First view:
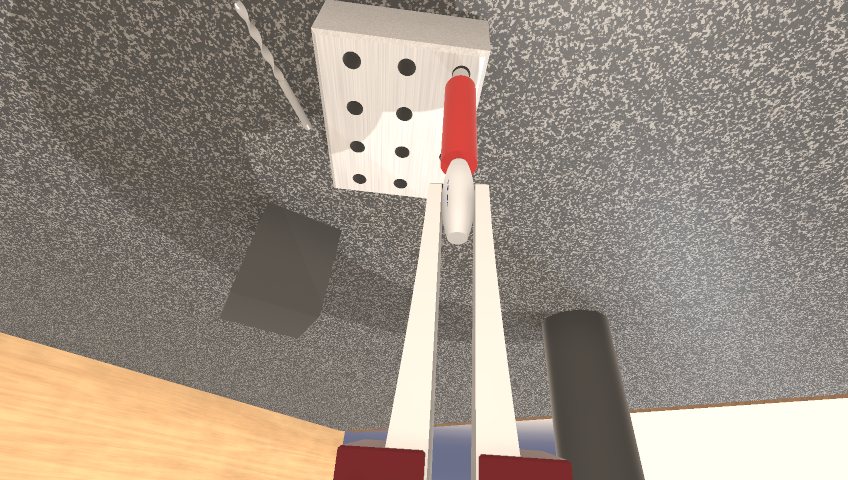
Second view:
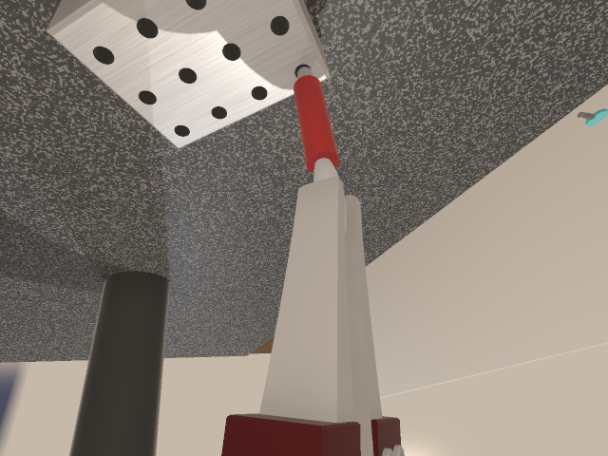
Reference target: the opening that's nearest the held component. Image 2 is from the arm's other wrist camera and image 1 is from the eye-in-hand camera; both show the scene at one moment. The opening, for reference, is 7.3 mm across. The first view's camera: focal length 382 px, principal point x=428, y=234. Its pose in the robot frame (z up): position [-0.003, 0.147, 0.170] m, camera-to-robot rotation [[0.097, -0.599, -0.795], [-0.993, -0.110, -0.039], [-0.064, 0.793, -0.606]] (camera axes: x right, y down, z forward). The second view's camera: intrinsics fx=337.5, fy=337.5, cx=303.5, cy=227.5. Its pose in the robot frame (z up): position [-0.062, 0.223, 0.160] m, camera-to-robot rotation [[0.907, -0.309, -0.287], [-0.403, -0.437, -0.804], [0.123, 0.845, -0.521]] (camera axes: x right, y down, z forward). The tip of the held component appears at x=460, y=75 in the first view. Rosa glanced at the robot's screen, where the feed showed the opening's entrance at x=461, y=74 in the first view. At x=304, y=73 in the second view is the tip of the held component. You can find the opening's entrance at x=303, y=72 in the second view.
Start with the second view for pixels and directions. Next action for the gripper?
It's lined up and straight, so push it straight in.
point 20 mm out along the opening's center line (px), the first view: x=460, y=103
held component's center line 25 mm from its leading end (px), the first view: x=459, y=113
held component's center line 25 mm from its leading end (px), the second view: x=312, y=112
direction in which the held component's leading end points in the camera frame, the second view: [-0.12, -0.85, 0.52]
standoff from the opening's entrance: 1.8 mm
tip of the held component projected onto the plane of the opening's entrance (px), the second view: x=303, y=70
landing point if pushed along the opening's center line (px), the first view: x=460, y=73
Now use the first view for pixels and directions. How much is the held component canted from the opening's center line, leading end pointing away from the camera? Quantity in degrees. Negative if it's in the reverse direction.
0
